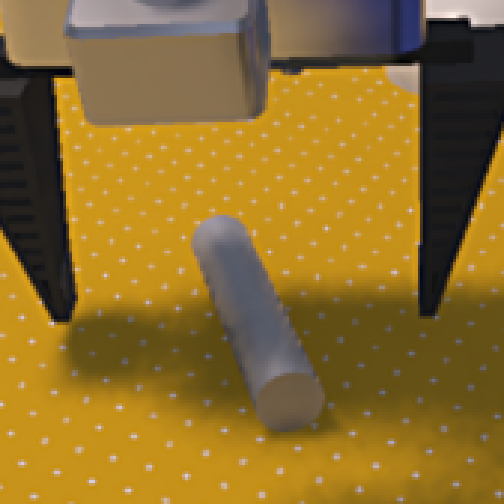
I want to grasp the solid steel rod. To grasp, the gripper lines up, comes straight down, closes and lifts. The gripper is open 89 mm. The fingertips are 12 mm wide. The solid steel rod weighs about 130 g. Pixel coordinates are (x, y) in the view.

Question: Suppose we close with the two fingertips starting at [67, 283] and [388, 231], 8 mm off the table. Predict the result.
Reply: It's held firmly, and lifts cleanly.
